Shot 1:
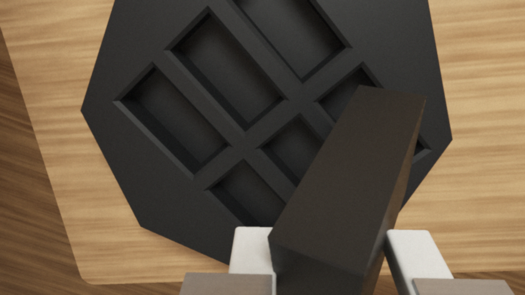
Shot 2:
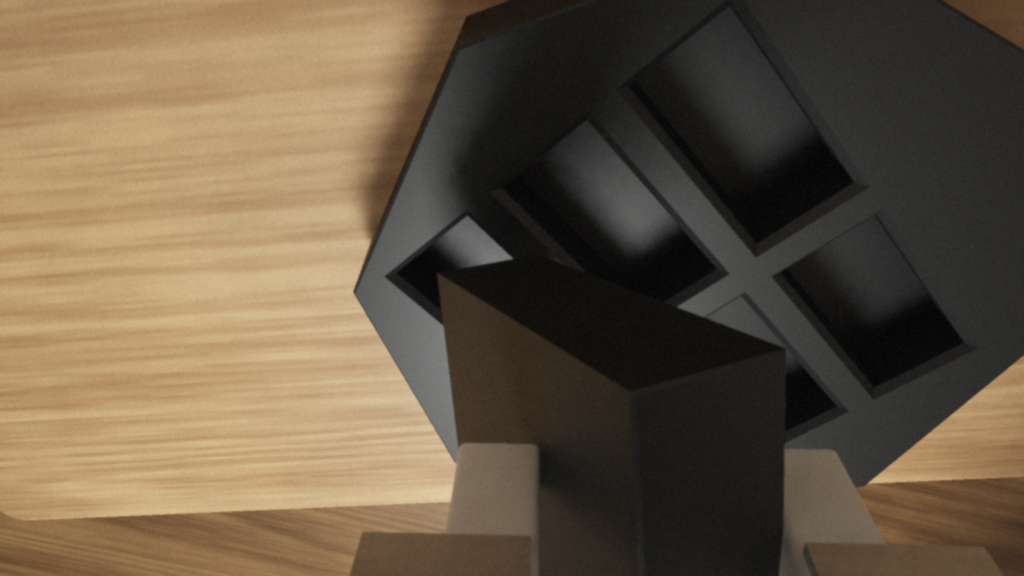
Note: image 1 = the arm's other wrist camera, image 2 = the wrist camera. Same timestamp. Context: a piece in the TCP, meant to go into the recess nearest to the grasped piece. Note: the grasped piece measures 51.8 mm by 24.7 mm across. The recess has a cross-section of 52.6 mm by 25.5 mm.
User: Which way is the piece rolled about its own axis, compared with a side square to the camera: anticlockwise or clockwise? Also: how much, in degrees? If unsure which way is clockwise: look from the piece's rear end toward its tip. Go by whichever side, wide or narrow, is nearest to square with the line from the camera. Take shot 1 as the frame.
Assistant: 11 degrees anticlockwise
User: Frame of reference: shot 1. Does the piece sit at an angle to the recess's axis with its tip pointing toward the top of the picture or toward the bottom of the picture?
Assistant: Up
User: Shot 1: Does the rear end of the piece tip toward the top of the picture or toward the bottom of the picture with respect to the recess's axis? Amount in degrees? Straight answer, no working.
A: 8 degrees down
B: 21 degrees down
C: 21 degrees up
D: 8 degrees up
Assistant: B
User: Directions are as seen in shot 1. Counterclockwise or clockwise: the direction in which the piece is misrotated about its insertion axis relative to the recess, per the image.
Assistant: clockwise
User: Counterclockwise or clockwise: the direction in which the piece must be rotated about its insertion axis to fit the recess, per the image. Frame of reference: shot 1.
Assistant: counterclockwise
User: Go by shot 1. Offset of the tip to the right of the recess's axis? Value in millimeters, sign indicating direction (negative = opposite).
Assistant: -0.1
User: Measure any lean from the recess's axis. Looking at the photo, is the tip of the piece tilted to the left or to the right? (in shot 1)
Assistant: To the right.
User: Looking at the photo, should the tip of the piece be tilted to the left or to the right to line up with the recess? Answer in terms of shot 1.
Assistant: To the left.
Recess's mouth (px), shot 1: (373, 126)
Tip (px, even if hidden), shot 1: (384, 141)
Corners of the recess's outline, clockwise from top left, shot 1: (317, 103), (362, 67), (426, 149), (382, 180)
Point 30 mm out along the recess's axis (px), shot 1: (390, 148)
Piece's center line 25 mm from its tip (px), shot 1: (367, 180)
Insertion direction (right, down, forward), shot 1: [0.06, -0.34, 0.94]
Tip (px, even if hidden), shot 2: (498, 368)
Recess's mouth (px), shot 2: (501, 313)
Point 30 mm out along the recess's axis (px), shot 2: (496, 393)
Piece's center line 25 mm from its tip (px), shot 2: (544, 405)
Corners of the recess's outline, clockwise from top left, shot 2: (395, 277), (466, 219), (601, 346), (530, 391)
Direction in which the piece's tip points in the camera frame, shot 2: [-0.40, -0.21, 0.89]
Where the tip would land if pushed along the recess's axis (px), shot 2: (501, 312)
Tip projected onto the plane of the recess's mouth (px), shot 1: (372, 126)
